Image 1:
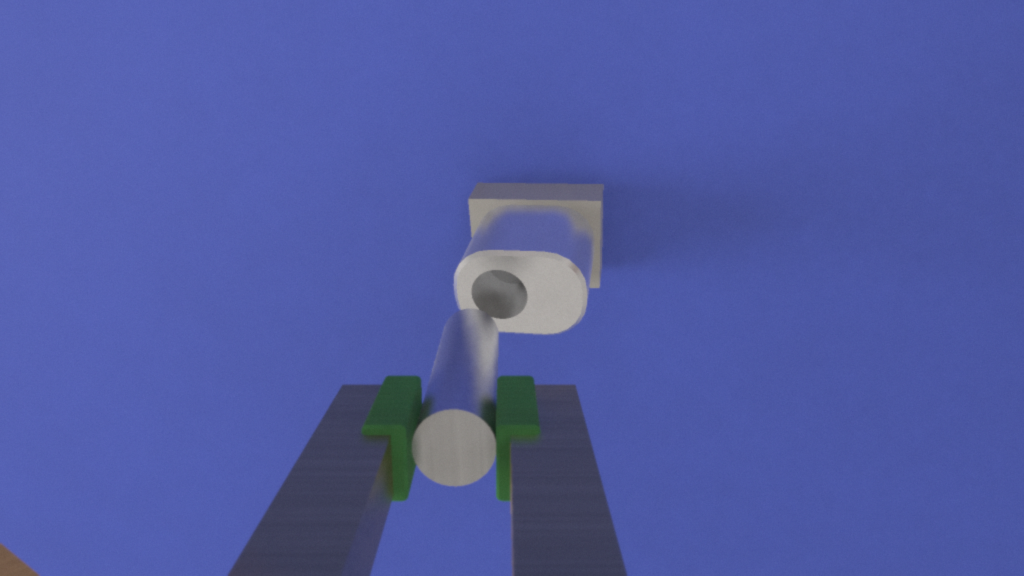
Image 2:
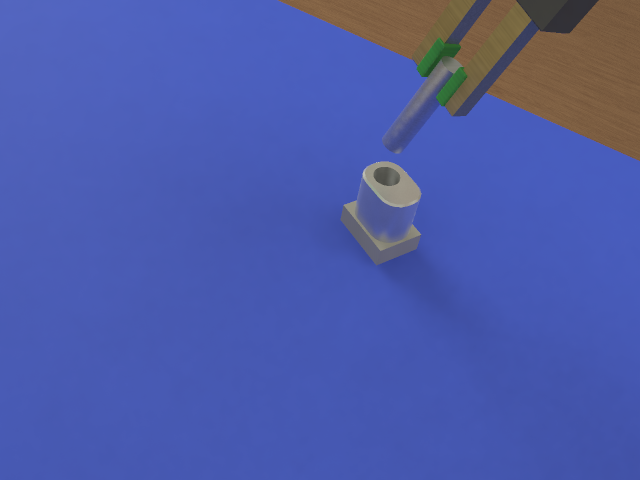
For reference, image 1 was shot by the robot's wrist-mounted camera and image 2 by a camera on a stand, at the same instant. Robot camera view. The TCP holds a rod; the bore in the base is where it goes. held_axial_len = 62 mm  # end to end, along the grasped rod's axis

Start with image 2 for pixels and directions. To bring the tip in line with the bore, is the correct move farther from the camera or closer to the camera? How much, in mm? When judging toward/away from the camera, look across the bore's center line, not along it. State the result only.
closer, 3.1 mm
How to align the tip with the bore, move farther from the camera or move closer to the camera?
closer
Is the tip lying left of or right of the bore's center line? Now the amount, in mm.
left, 1.4 mm
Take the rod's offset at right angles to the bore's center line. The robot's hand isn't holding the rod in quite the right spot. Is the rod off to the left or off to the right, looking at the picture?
It's off to the left.
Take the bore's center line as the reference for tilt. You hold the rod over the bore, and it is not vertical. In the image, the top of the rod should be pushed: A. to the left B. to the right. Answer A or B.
A
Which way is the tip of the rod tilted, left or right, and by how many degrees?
Left, 19.3 degrees
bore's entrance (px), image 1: (499, 294)
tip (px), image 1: (470, 335)
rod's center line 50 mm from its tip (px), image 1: (458, 417)
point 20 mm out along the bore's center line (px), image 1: (485, 333)
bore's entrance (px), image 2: (386, 176)
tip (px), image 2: (392, 144)
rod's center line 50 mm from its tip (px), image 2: (440, 82)
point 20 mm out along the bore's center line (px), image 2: (393, 151)
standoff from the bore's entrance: 22.9 mm
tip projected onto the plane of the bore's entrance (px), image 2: (385, 172)
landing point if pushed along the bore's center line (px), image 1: (488, 291)
